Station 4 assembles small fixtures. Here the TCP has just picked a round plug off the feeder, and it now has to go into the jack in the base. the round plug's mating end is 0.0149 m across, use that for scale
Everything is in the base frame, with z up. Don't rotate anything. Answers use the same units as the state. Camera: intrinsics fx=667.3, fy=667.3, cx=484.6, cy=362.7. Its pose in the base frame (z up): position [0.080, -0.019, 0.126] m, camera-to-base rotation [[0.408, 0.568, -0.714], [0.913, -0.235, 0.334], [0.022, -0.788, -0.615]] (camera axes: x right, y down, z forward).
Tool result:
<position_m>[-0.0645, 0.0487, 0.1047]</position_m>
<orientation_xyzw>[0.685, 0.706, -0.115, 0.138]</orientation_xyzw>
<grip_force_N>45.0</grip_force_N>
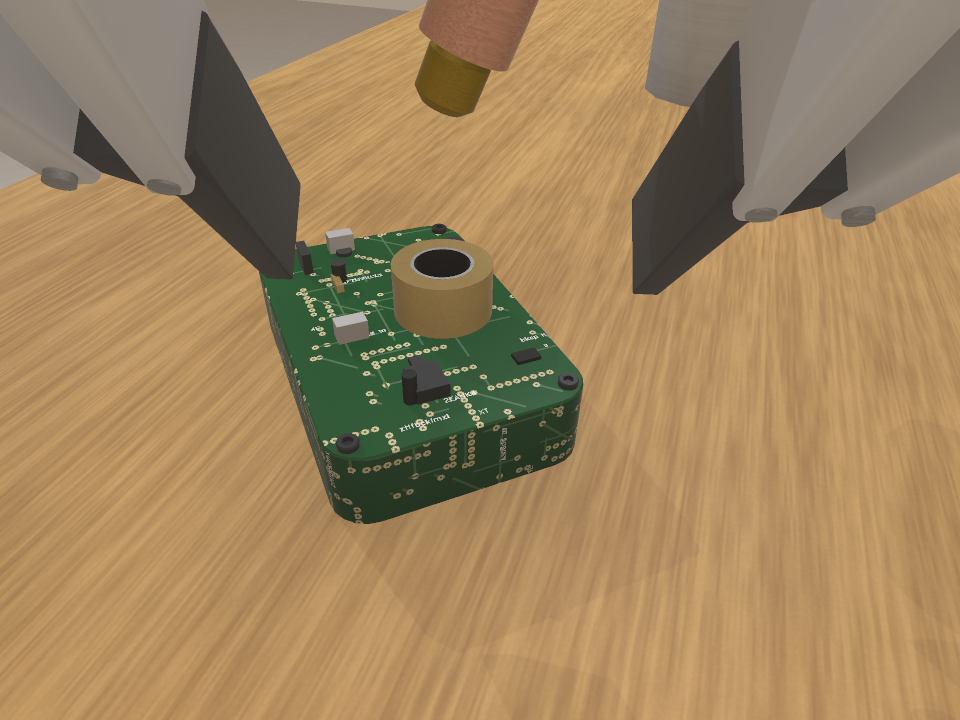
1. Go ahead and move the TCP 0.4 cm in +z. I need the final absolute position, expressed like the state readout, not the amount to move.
[-0.0645, 0.0487, 0.1087]

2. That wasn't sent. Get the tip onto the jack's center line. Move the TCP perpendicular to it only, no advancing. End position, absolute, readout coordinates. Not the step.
[-0.0617, 0.0472, 0.1047]
